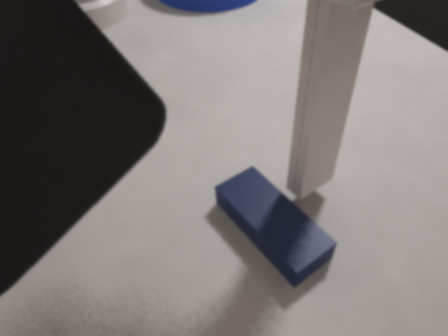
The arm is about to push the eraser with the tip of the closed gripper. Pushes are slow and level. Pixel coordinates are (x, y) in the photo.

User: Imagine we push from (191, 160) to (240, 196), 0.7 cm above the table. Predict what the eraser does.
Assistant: It slides along with almost no turn.
